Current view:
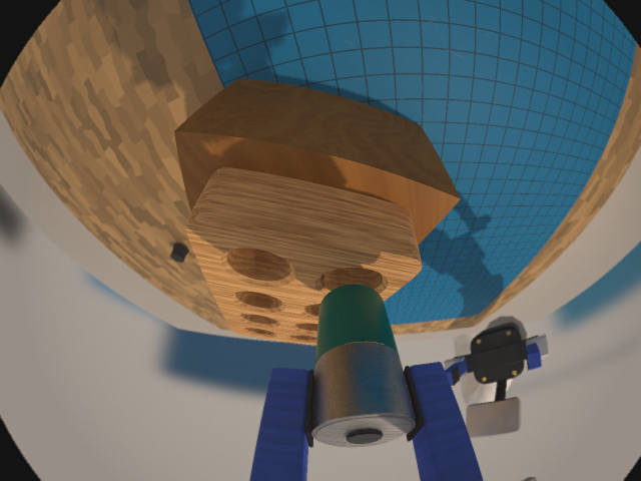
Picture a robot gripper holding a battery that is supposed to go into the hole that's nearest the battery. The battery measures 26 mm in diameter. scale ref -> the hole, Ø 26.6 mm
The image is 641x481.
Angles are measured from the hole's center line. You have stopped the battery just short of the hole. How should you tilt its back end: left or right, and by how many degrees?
Left, 4°
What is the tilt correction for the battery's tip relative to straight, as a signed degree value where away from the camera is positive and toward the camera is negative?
-31°
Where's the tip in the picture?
(352, 310)
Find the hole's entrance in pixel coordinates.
(351, 285)
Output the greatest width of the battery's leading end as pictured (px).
65
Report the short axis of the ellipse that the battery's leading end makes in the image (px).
49
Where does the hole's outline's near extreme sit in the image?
(351, 270)
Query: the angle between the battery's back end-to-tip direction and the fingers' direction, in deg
0
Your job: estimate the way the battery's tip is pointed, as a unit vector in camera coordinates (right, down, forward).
[0.00, -0.43, 0.90]
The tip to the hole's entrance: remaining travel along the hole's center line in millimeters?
11 mm
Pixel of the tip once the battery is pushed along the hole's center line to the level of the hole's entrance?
(351, 285)
